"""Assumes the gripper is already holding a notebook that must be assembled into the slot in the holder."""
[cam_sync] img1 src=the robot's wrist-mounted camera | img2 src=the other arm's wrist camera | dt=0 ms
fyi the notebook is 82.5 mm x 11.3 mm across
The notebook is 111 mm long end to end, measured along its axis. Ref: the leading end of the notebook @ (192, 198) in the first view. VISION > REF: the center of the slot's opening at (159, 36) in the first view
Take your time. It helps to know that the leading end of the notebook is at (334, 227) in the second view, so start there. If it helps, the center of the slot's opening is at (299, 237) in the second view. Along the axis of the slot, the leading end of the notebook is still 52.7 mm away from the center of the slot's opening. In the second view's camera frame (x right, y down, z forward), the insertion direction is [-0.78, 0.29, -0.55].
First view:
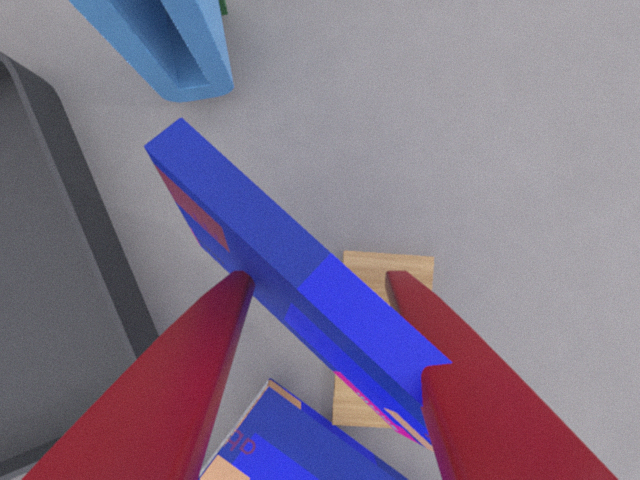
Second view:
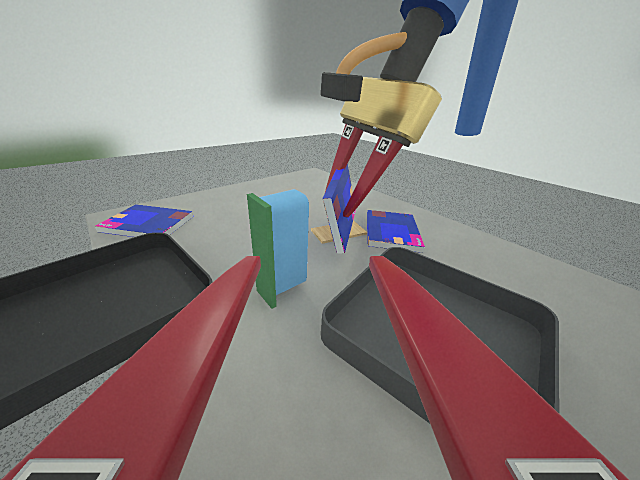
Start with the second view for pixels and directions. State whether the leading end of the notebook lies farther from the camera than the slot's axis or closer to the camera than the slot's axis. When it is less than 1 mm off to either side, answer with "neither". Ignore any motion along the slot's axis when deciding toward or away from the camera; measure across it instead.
Farther
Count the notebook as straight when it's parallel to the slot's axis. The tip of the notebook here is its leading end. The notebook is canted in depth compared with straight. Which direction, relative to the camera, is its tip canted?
Toward the camera
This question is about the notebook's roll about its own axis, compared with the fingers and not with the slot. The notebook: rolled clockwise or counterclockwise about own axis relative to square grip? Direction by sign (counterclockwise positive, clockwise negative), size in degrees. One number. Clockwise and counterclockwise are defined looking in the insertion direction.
-11
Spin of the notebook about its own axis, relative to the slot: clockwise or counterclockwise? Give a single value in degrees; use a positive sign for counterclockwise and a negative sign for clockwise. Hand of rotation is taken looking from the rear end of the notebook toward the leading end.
-13
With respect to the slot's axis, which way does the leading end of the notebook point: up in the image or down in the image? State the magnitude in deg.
28° down
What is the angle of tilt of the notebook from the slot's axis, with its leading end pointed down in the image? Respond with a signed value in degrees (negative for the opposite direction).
28
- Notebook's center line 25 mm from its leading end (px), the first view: (246, 249)
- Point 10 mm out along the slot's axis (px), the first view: (164, 66)
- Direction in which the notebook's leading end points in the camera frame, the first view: [-0.74, -0.67, 0.10]
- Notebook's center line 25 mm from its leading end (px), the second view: (338, 216)
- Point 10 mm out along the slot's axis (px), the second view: (306, 235)
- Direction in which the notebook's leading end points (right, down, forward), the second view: [-0.25, 0.60, -0.76]
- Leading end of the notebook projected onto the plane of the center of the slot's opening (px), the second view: (299, 240)
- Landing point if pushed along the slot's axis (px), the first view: (163, 41)
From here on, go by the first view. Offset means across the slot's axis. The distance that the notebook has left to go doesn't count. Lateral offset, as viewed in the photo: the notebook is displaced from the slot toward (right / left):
Right
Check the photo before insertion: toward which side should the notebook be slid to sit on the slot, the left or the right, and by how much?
The left, 1 mm
